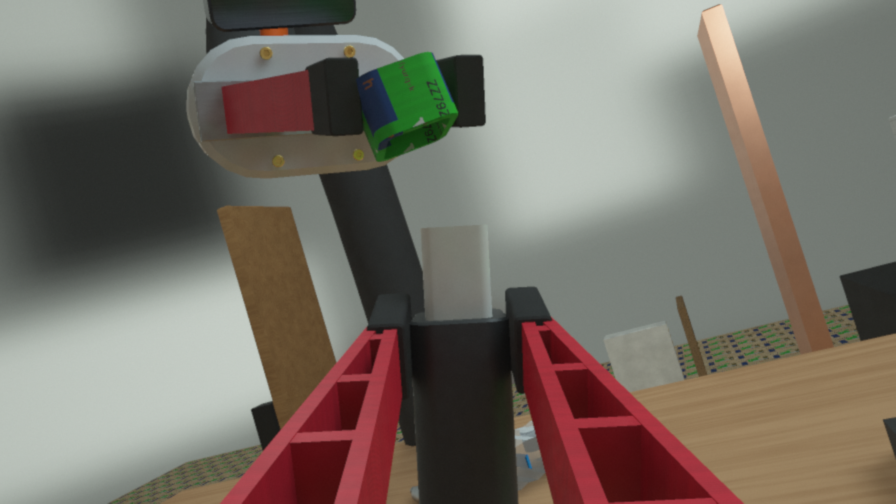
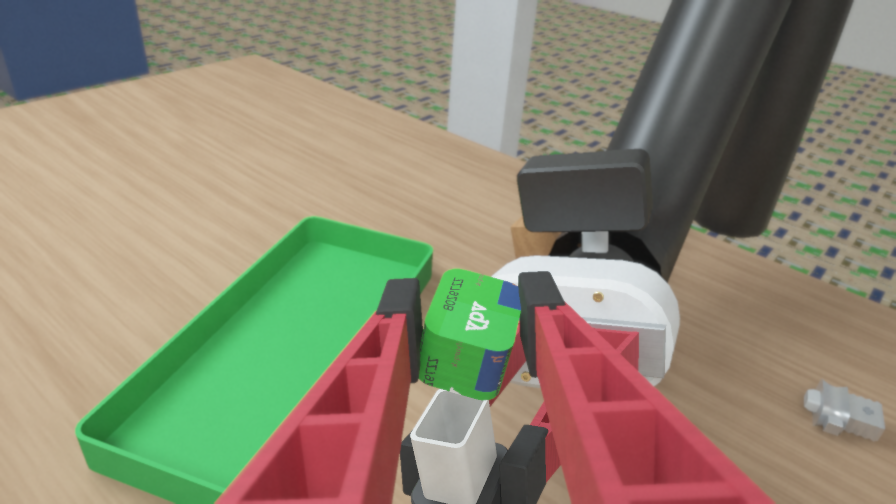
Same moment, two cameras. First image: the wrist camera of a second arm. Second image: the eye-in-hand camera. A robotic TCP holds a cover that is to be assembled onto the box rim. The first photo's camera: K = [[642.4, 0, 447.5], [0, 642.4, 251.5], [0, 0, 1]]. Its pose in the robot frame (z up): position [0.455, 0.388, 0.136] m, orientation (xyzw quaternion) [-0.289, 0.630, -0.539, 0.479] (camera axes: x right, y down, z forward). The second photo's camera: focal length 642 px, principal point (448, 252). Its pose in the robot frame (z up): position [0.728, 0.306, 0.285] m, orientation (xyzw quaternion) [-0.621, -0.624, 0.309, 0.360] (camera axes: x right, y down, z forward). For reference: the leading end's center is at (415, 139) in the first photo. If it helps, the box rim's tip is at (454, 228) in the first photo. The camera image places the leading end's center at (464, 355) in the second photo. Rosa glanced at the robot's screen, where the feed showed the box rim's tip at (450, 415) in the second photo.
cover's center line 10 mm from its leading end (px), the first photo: (400, 104)
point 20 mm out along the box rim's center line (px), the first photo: (449, 149)
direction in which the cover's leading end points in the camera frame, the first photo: [0.38, 0.92, -0.01]
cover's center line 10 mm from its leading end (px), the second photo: (471, 326)
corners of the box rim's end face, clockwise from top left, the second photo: (439, 386), (490, 394), (462, 449), (407, 438)
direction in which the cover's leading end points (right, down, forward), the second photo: [-0.16, 0.82, 0.55]
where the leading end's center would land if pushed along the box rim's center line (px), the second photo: (476, 426)
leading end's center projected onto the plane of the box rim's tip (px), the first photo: (420, 230)

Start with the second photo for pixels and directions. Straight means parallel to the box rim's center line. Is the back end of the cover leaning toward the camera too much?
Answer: Yes

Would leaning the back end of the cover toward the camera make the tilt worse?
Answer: Yes

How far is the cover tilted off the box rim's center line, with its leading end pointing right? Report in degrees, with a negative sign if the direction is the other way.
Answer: -17

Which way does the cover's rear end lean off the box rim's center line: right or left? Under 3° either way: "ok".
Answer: right

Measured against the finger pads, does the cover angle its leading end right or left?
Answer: left

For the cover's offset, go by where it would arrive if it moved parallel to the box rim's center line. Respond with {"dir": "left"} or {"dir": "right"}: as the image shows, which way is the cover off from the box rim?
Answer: {"dir": "right"}

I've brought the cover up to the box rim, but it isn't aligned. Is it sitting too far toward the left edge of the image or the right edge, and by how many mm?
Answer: The right edge, 6.5 mm

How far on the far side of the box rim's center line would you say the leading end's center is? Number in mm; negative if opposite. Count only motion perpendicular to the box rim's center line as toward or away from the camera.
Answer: -6.2

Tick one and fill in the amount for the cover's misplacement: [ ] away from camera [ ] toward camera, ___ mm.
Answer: Toward camera, 6.2 mm

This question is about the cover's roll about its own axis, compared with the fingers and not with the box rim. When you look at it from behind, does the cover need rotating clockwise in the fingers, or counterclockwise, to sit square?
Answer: counterclockwise

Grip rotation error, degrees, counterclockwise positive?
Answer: -13°

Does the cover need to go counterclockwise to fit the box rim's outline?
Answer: No

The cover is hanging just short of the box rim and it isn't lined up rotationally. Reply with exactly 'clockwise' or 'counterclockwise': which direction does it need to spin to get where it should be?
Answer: clockwise
